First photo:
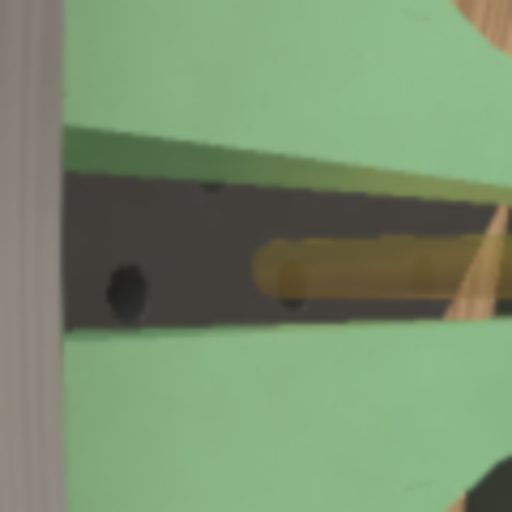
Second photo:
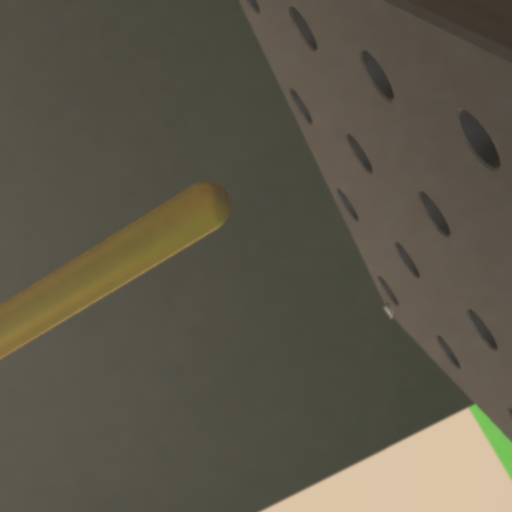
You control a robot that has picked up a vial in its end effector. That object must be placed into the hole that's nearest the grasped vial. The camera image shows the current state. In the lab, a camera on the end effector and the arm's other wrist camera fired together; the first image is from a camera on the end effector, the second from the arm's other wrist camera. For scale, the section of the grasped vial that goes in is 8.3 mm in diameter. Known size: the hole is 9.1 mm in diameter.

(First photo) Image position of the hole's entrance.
[128, 294]

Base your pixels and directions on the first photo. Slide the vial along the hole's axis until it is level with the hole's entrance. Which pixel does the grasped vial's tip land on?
[126, 273]

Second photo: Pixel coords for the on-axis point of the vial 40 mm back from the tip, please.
[21, 319]

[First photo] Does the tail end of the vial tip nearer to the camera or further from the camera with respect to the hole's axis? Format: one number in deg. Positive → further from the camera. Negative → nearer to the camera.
-2

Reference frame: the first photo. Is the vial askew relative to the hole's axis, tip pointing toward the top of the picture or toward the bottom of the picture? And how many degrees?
0 degrees

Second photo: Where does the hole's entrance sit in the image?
[376, 75]

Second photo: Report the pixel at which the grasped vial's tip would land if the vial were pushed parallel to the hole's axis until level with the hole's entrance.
[388, 91]

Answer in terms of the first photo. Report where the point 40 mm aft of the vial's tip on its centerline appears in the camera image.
[485, 267]

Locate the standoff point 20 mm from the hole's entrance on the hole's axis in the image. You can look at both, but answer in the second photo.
[259, 150]

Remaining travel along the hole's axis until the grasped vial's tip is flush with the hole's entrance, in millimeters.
28 mm

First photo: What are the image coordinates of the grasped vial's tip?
[258, 270]

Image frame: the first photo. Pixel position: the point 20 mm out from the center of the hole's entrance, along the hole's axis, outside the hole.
[221, 293]

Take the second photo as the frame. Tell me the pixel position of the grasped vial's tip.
[226, 193]

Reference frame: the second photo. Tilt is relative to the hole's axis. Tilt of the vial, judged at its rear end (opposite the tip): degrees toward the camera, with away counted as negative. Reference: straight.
2°
